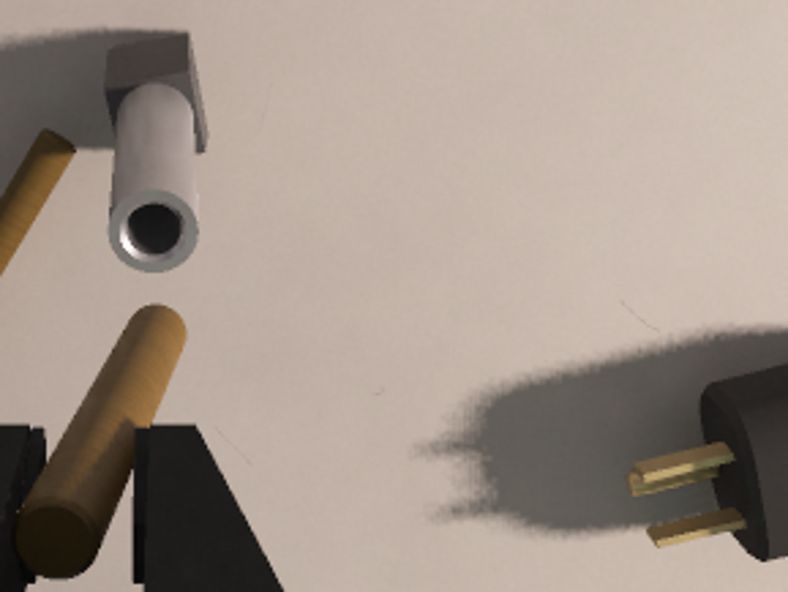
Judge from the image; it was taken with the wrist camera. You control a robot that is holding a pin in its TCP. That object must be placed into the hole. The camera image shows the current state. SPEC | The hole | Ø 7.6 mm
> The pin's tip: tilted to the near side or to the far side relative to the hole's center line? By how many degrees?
13° to the far side
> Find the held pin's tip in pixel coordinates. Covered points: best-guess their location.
(157, 332)
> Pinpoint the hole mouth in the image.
(153, 232)
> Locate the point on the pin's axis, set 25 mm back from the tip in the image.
(126, 395)
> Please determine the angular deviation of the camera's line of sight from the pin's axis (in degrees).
17
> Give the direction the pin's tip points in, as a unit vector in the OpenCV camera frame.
[0.12, -0.34, 0.93]
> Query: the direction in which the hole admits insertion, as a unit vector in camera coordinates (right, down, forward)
[0.00, -0.55, 0.84]
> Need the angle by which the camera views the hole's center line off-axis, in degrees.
24
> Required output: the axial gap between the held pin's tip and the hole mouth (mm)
29.0
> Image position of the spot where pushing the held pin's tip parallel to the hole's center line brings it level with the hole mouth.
(158, 231)
